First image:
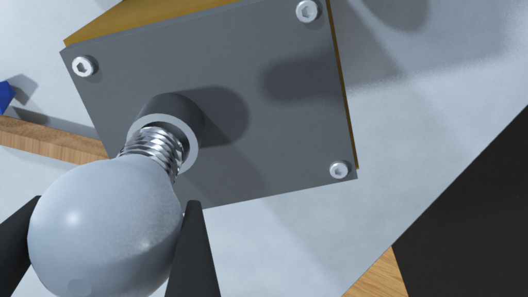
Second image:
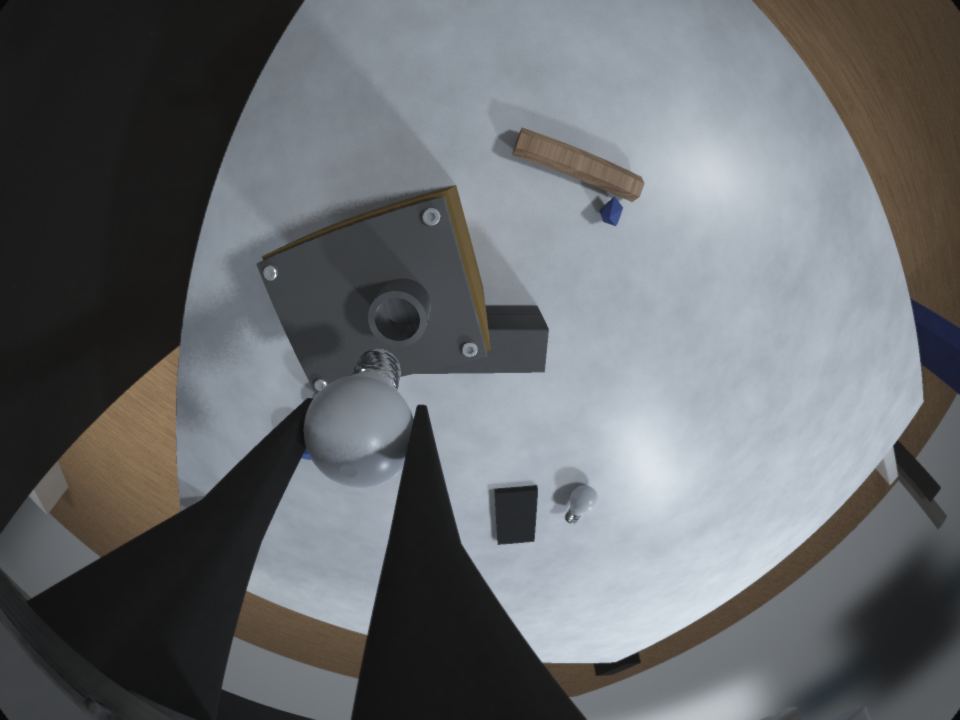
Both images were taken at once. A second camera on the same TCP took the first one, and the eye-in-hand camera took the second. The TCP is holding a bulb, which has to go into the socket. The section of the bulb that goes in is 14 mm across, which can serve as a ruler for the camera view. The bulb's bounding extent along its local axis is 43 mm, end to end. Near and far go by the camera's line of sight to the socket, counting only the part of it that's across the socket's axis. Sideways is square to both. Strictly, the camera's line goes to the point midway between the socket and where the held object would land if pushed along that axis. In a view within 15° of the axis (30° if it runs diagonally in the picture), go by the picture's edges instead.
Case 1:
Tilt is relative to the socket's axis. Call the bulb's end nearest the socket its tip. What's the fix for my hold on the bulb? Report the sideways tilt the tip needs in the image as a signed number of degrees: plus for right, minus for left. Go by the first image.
-2°
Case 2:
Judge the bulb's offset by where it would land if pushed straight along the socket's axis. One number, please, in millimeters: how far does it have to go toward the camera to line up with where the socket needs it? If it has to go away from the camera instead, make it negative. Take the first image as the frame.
-9 mm
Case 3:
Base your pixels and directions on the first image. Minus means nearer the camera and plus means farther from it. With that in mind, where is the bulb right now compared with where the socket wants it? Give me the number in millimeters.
-9 mm
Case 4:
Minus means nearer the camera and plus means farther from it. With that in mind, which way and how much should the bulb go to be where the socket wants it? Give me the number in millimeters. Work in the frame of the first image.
+9 mm
